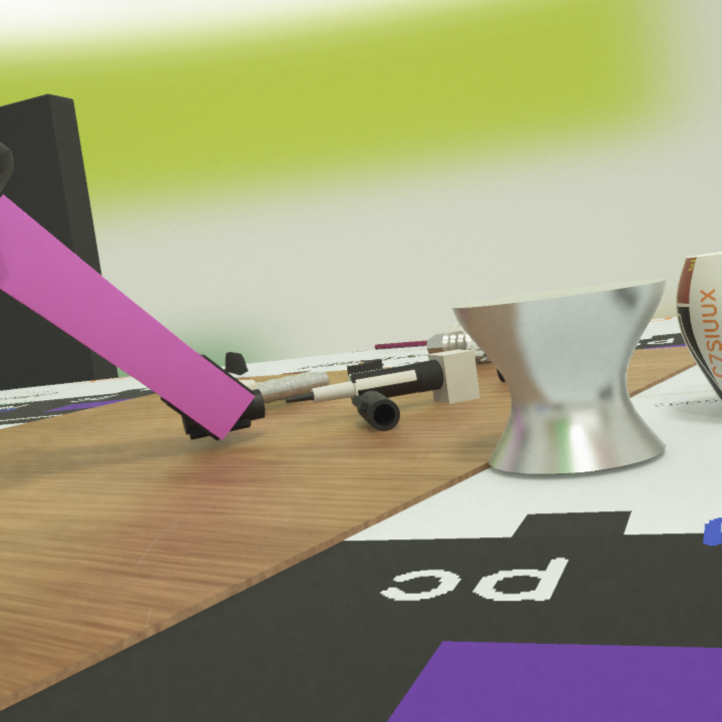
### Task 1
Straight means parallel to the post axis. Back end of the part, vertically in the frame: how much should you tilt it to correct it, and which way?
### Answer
2°, up

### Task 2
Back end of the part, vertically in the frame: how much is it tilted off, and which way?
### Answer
2°, down

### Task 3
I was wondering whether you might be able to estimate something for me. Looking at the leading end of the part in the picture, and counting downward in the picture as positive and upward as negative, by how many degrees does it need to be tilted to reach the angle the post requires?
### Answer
+2°

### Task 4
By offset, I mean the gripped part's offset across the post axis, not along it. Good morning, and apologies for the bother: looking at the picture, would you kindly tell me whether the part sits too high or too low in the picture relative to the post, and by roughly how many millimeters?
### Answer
Too high, by 0.7 mm

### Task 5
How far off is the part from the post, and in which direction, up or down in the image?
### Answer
0.7 mm up
